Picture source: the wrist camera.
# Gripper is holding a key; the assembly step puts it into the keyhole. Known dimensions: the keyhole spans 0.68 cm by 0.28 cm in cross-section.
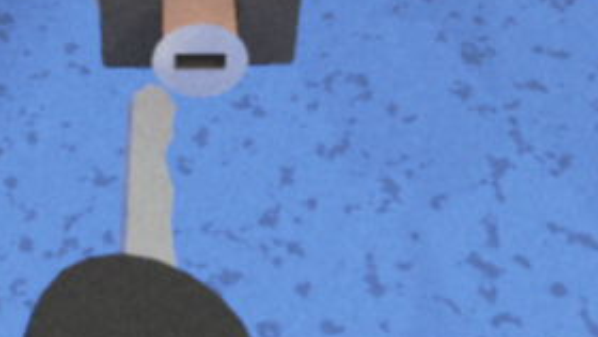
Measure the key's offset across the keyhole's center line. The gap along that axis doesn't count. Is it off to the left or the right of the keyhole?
left

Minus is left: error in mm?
-6.2 mm

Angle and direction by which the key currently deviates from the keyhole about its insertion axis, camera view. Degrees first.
23° clockwise

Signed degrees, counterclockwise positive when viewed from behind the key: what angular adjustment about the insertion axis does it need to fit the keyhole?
+23

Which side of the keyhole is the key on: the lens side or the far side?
the far side
